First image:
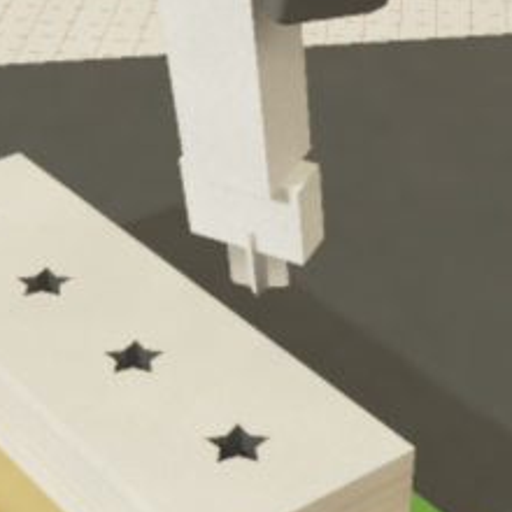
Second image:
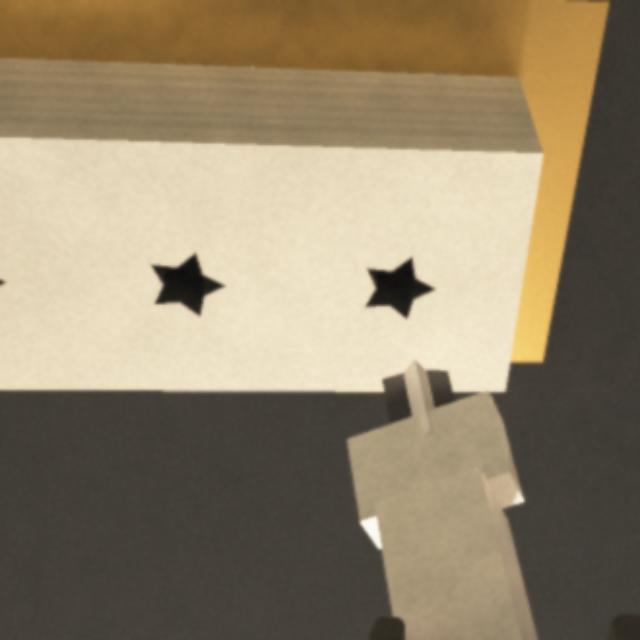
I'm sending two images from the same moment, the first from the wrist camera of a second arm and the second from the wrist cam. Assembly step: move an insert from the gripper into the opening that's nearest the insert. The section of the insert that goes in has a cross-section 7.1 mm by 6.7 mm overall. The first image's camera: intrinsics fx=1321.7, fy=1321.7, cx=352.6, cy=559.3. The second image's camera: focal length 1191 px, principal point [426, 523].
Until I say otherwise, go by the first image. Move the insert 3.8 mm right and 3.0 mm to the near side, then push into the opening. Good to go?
No. That move goes the wrong way. Tilt the insert's back end 4 degrees right and 9 degrees to the far side, pivoting on its tip. Roll it 24 degrees clockwise, as seen from its back end. Move the insert 3.8 mm left and 3.0 mm to the near side. Then push it straight in.
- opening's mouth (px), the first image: [237, 444]
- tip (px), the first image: [262, 277]
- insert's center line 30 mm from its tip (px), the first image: [237, 61]
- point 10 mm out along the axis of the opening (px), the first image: [235, 384]
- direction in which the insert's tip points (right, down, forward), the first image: [0.03, 0.60, 0.80]
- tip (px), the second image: [414, 381]
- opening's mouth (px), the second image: [397, 288]
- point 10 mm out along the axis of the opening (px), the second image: [403, 337]
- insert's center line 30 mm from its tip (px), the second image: [466, 623]
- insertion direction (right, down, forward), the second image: [-0.09, -0.71, 0.70]
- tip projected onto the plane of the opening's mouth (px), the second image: [398, 254]
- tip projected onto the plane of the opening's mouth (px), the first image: [265, 430]
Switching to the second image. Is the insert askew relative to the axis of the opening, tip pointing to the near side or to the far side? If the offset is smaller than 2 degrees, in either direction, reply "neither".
near side
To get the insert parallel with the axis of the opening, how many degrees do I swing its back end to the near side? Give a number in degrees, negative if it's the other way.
+9
